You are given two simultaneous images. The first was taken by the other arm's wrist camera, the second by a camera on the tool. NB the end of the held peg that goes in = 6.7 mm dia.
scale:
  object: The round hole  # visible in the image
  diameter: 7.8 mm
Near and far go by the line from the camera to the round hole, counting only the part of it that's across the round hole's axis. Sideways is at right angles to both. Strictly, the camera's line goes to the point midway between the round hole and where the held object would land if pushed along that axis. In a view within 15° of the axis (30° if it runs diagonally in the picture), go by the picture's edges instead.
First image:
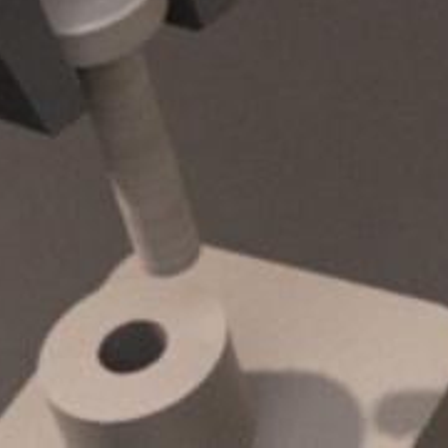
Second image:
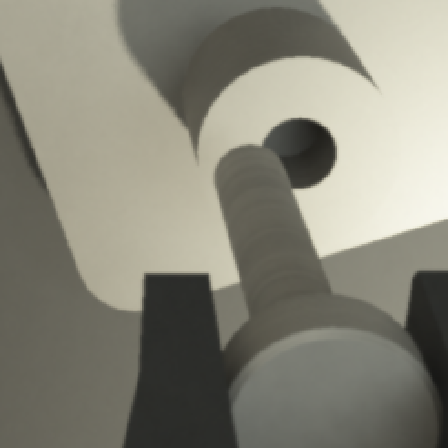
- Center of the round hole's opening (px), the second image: (298, 153)
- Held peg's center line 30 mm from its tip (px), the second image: (306, 354)
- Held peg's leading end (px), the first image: (170, 254)
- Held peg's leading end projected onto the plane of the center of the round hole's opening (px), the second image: (235, 134)
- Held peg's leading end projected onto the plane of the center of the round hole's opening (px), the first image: (191, 318)
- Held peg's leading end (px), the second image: (249, 177)
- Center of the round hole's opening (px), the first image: (132, 346)
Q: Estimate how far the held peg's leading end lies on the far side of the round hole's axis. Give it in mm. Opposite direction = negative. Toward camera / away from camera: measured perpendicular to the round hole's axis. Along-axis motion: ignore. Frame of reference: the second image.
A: -4
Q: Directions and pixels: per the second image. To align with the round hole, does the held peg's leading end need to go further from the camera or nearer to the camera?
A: Further
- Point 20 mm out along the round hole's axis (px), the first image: (89, 220)
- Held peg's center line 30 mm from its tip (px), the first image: (104, 51)
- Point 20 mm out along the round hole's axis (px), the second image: (338, 247)
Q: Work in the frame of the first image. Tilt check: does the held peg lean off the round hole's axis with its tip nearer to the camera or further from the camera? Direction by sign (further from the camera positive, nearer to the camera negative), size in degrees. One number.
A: 0
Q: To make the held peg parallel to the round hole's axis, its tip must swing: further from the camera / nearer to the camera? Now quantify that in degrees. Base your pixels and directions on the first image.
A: 0°
